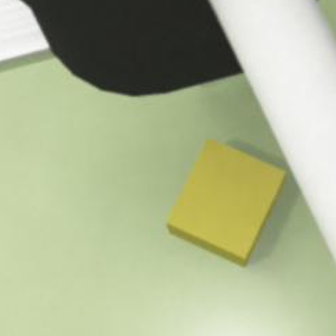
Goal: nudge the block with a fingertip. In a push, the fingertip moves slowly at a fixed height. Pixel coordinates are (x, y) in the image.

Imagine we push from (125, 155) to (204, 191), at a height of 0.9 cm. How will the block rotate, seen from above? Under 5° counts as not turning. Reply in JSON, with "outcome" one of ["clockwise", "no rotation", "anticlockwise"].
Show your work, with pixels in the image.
In the image, it goes mostly right.
The center of mass is at (226, 203).
The push's line passes through the center of mass.
Pushing right, through the center of mass, slides it with almost no turn.
Answer: {"outcome": "no rotation"}
